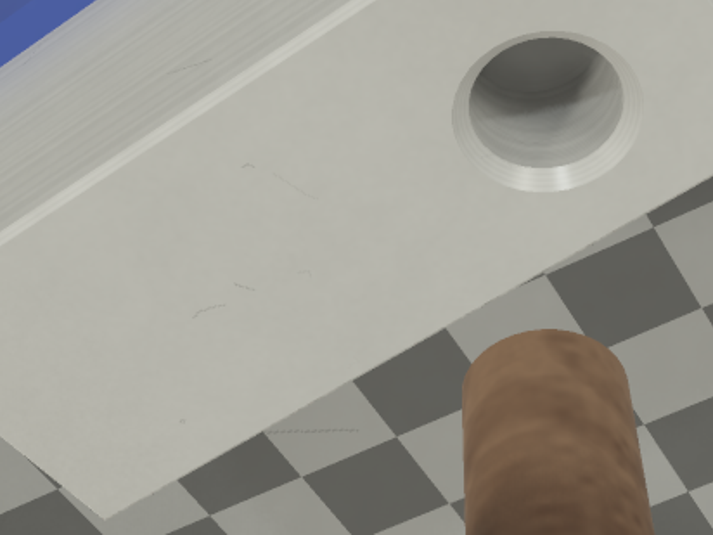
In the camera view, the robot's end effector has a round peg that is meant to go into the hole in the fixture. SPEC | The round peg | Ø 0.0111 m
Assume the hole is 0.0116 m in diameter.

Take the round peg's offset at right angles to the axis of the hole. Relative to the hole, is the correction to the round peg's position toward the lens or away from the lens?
Toward the lens
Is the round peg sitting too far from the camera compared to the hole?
Yes
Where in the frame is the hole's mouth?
(547, 114)
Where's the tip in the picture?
(545, 393)
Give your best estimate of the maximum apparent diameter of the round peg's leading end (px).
167 px
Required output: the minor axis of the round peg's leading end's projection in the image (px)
123 px
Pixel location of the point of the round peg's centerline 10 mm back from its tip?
(557, 512)
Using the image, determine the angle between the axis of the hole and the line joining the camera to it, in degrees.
33.9 degrees
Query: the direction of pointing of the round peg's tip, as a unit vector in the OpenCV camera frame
[0.00, -0.48, 0.88]
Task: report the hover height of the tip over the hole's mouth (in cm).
1.73 cm
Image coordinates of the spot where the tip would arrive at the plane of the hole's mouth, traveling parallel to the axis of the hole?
(523, 231)
